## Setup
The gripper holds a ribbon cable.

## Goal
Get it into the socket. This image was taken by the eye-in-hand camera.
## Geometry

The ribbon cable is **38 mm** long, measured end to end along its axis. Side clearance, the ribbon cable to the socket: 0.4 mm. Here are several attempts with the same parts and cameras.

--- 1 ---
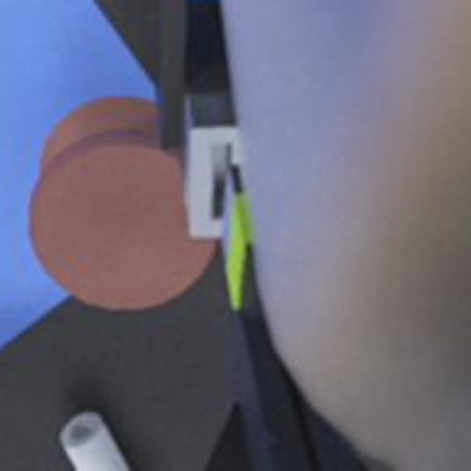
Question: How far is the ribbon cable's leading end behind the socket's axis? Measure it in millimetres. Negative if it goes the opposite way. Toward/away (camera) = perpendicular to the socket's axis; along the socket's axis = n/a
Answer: -6.0
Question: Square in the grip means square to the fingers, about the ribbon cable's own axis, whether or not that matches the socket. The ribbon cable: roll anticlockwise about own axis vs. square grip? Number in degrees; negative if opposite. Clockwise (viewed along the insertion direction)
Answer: 0
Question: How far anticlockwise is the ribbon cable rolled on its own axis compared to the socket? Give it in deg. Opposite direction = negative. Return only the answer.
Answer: -3
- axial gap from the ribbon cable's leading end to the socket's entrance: 8.4 mm

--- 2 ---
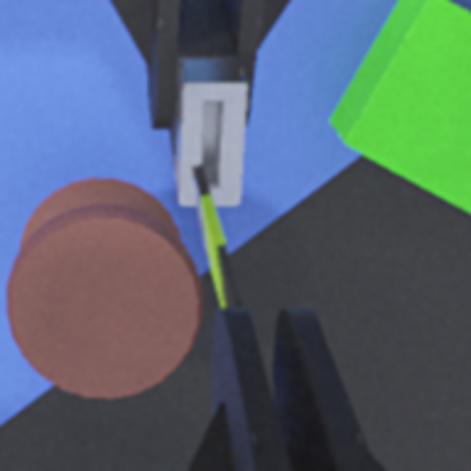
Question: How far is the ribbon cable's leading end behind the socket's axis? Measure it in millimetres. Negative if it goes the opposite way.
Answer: -3.8
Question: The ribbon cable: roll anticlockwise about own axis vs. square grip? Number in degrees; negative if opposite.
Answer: 9
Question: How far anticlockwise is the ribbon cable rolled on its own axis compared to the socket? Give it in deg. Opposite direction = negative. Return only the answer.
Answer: 10
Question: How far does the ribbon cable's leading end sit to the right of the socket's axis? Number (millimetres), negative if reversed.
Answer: -2.3
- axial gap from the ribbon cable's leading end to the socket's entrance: 14.2 mm

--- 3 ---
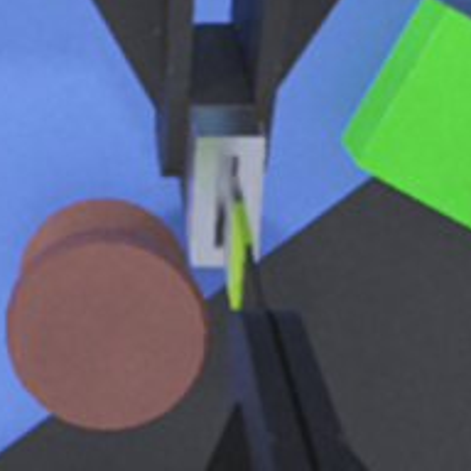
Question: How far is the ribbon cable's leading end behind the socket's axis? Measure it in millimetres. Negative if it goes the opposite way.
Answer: 0.0
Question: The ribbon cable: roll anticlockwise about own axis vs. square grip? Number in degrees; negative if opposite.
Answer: 0
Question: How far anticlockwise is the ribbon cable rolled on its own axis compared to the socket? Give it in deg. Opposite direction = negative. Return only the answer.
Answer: 0
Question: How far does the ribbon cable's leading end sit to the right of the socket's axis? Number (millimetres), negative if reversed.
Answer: 0.0
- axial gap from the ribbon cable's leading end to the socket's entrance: 2.6 mm

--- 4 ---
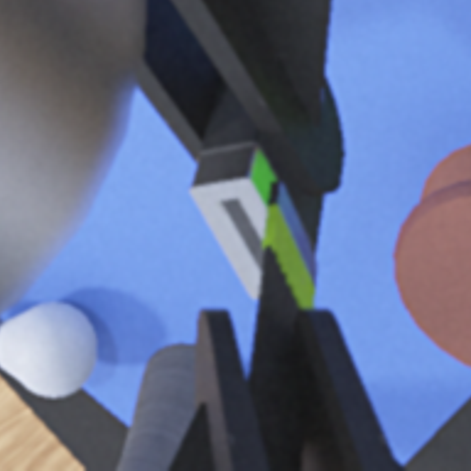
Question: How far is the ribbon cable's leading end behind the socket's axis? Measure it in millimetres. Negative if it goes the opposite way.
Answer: -5.1
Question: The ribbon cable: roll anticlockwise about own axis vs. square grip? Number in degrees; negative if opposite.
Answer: 24
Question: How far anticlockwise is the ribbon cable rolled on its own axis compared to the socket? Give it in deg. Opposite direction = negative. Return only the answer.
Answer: -2
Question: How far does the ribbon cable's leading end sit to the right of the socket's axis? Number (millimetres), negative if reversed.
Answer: 4.0
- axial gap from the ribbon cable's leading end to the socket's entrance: 0.8 mm

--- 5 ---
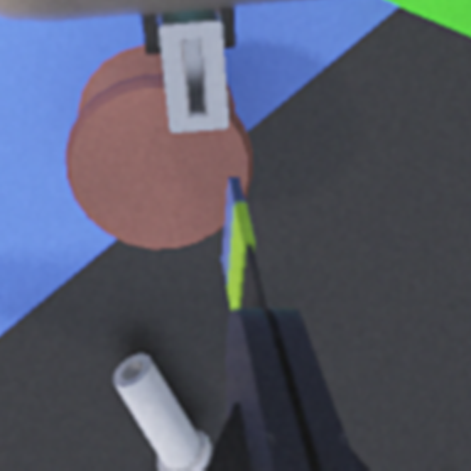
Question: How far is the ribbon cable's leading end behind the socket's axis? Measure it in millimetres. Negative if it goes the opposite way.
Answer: 0.8
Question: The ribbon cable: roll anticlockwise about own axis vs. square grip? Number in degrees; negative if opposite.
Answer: -1
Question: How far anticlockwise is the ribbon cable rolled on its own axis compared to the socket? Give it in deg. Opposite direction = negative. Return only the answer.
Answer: -8
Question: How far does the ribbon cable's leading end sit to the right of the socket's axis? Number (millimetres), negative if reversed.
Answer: 1.9
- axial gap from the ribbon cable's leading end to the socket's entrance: 21.2 mm

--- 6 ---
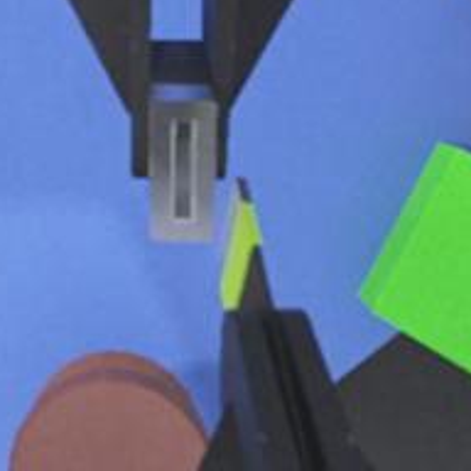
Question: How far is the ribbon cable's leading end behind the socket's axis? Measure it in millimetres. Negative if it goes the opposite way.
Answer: 1.3
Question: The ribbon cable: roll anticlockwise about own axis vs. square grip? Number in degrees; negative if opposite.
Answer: -9
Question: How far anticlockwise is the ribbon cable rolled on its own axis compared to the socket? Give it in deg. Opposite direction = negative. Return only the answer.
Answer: -9
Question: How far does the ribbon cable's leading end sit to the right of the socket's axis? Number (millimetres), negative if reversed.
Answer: 4.2
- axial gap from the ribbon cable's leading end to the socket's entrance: 10.5 mm

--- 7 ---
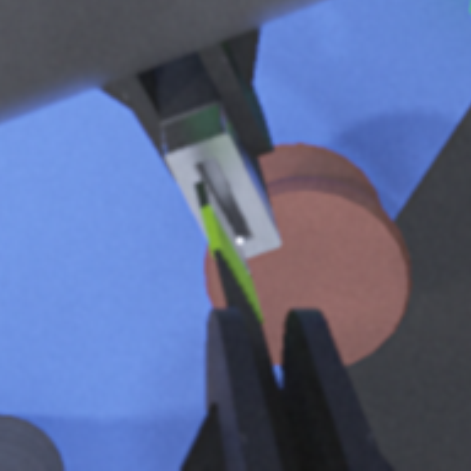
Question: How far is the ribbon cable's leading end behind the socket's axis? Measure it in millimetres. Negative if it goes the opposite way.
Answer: -1.2
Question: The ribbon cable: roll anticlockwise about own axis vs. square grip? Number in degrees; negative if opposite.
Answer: 26
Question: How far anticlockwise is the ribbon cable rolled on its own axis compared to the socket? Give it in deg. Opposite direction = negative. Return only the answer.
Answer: 2
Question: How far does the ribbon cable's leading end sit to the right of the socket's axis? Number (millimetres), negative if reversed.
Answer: -0.9
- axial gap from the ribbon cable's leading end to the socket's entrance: 3.6 mm

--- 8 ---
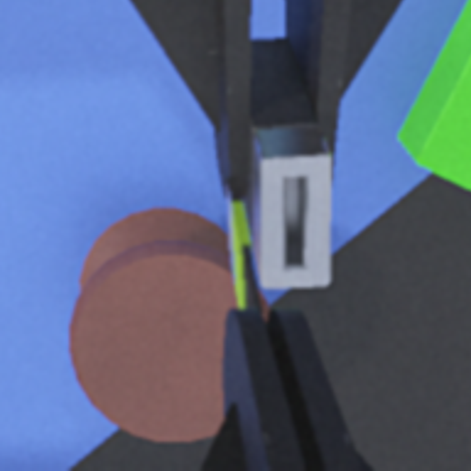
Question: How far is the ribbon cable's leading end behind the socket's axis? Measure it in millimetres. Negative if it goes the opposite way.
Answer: -2.4
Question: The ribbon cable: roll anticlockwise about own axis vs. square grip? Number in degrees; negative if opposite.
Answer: 5
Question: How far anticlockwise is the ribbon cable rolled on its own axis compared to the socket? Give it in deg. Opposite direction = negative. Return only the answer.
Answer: 2
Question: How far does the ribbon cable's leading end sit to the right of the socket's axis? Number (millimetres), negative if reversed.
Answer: -6.1
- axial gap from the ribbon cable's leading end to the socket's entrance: 0.2 mm
